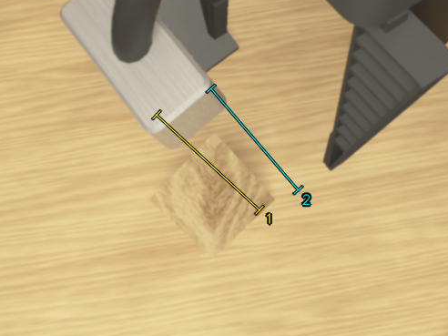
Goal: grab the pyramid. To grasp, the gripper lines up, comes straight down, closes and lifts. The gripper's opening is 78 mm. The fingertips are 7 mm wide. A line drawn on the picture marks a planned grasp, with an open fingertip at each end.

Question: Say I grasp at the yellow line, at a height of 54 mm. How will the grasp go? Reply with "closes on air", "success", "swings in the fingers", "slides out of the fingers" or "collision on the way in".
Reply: success
